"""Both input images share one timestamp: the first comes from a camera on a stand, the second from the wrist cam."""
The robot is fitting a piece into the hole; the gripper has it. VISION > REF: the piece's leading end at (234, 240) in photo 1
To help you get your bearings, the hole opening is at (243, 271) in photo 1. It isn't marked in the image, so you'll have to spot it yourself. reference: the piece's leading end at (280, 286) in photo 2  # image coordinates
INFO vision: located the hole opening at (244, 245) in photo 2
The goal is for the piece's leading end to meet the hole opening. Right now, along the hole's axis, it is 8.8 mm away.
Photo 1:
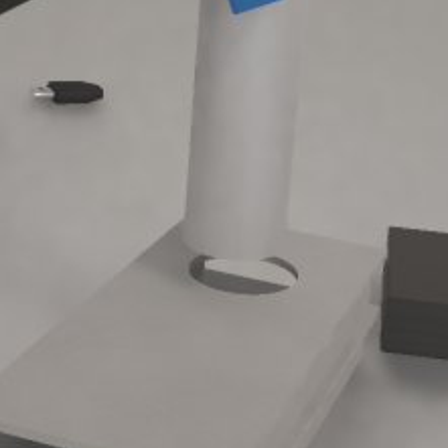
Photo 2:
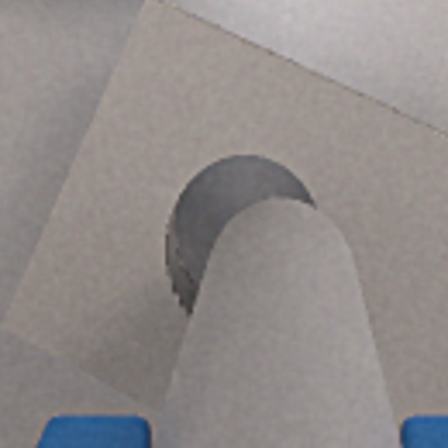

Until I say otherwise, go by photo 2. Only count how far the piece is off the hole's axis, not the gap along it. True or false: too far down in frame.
True
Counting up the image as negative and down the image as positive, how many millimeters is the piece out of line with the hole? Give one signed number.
+2.9 mm
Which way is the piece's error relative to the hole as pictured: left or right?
Right
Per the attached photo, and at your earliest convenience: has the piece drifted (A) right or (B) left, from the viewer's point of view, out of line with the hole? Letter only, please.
A
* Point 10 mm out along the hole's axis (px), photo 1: (247, 226)
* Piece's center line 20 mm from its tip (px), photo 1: (241, 146)
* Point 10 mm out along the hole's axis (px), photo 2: (242, 263)
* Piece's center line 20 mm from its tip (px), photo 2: (279, 336)
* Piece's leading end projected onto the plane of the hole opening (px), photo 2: (280, 269)
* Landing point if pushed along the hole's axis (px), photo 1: (230, 280)
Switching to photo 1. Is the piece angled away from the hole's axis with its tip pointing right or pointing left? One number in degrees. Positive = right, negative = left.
0.3
